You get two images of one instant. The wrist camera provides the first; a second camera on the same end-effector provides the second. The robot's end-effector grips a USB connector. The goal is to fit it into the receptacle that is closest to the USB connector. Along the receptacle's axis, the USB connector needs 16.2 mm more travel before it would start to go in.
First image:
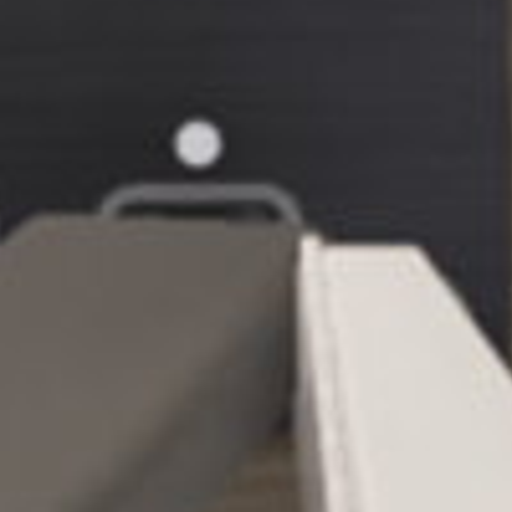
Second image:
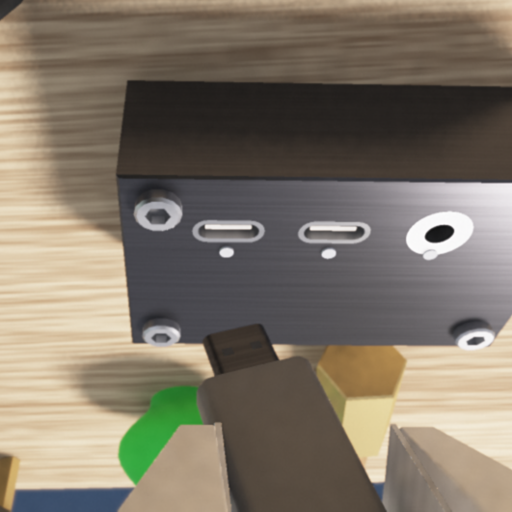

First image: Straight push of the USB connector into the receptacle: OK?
No. Swing the USB connector's back end 16 degrees right and 6 degrees up in the image, pivoting on its tip. Shift the USB connector 0.0015 m down in the image. Then guide it straight in.
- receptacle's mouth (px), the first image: (198, 230)
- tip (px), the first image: (216, 243)
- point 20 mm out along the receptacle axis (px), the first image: (218, 291)
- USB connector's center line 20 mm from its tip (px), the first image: (101, 360)
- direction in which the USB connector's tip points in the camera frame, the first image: [0.32, -0.12, 0.94]
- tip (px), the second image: (232, 333)
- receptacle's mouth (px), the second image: (228, 231)
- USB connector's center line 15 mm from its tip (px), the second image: (277, 439)
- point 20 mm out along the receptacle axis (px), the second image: (236, 353)
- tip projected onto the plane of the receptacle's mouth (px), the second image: (226, 238)
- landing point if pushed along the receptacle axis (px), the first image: (201, 199)

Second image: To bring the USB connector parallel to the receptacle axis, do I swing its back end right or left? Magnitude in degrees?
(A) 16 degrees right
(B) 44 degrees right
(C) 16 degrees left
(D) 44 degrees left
C

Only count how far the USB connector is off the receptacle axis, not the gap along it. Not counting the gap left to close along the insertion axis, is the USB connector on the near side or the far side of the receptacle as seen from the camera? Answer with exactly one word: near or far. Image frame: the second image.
far

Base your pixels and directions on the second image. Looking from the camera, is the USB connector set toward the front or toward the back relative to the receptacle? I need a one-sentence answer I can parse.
It is set toward the back.
